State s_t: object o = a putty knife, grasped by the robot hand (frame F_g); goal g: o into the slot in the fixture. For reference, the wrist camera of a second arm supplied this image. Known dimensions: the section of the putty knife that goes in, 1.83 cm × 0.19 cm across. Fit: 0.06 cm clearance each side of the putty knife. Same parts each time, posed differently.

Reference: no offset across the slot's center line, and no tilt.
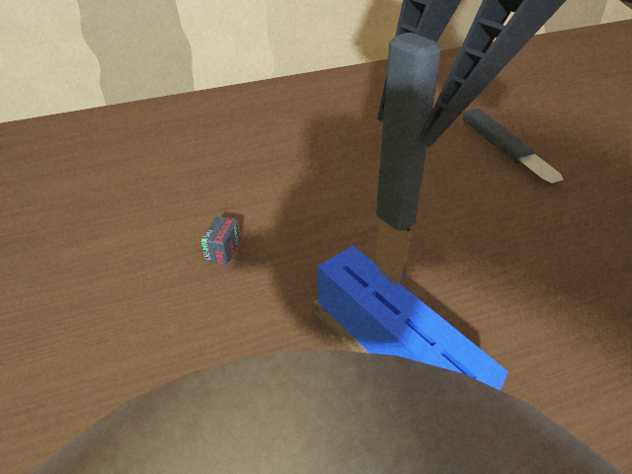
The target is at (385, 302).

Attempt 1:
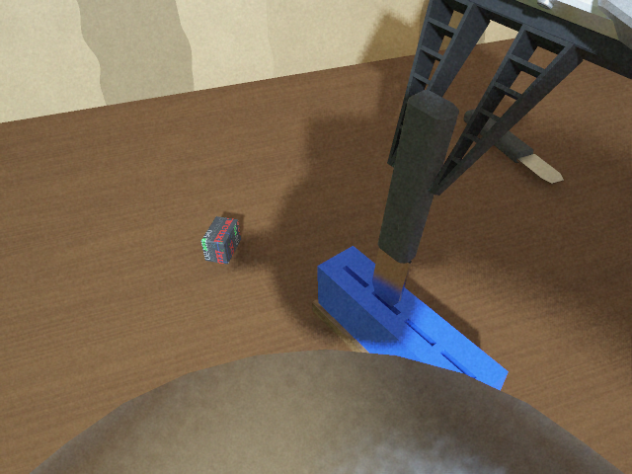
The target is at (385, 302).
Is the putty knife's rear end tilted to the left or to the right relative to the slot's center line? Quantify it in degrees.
Right, 5°
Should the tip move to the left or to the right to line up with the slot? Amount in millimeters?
Right, 1.2 mm
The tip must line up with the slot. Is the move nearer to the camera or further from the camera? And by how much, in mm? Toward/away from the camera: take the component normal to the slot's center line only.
Nearer, 1.2 mm
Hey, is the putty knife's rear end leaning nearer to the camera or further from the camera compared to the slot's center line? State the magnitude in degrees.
Nearer, 4°
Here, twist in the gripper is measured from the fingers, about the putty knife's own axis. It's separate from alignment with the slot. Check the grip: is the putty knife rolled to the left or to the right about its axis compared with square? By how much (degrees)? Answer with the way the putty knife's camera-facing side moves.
0°
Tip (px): (383, 299)
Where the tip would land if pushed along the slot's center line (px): (383, 300)
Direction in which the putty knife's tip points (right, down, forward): [-0.05, 0.68, 0.73]

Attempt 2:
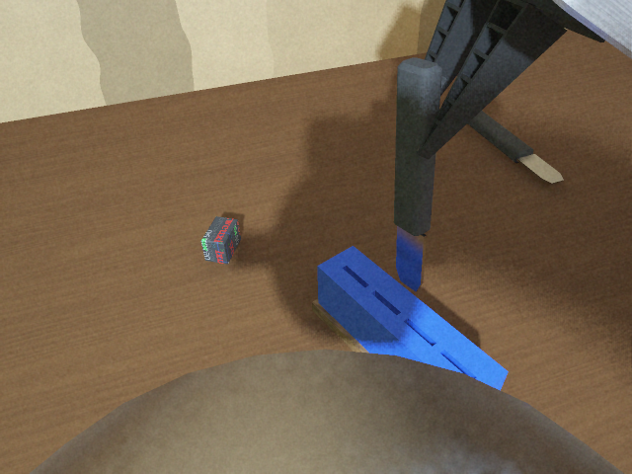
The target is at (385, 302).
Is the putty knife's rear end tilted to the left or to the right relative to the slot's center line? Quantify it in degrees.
Left, 4°
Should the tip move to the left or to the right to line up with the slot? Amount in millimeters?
Left, 10.8 mm
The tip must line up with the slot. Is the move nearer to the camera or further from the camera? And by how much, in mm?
Nearer, 13.1 mm
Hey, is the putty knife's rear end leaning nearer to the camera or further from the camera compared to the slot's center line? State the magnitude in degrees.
Further, 5°
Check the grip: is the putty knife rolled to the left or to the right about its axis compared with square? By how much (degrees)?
Right, 24°
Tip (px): (408, 286)
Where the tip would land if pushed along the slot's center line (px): (408, 287)
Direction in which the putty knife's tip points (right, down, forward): [0.07, 0.80, 0.59]
